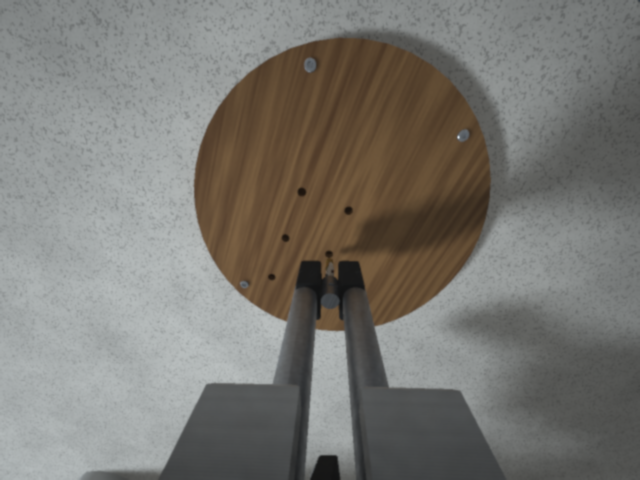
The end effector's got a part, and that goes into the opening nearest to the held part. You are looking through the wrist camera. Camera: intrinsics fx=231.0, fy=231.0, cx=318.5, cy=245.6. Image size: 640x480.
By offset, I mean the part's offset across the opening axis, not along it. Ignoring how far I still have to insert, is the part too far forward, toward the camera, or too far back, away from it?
It's too far back.

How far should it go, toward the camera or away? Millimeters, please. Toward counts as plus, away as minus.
+1.1 mm

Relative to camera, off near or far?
Far
